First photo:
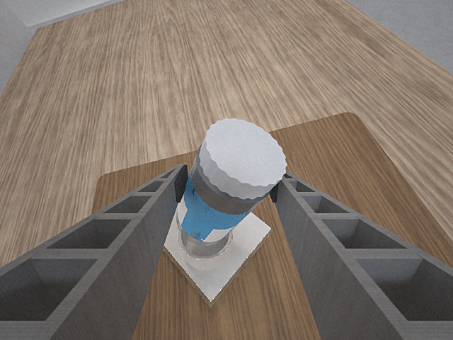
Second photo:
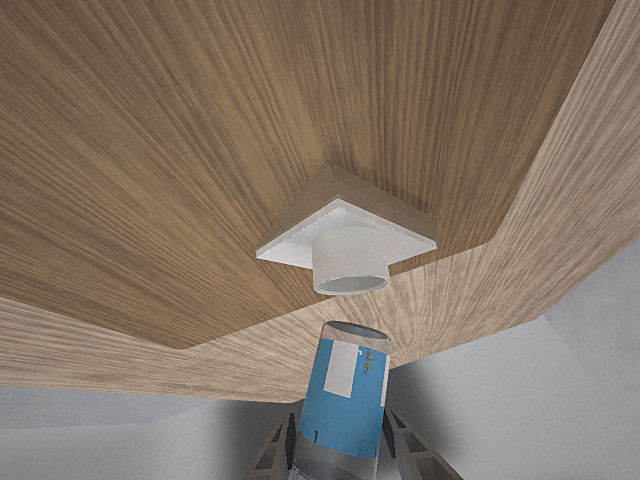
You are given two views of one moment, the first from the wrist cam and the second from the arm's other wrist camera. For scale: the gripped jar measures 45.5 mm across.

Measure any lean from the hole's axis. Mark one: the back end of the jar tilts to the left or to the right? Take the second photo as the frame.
left

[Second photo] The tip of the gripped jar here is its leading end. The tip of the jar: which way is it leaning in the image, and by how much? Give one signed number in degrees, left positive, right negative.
-17°

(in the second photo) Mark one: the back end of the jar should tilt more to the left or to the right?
right

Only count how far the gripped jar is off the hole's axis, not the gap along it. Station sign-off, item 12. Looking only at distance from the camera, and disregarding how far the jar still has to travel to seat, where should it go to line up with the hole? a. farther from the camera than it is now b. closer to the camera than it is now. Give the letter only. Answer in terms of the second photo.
a

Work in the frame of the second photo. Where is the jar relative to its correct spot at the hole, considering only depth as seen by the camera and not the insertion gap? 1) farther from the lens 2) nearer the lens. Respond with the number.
2

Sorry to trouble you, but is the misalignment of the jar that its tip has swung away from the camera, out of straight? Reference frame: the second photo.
Yes
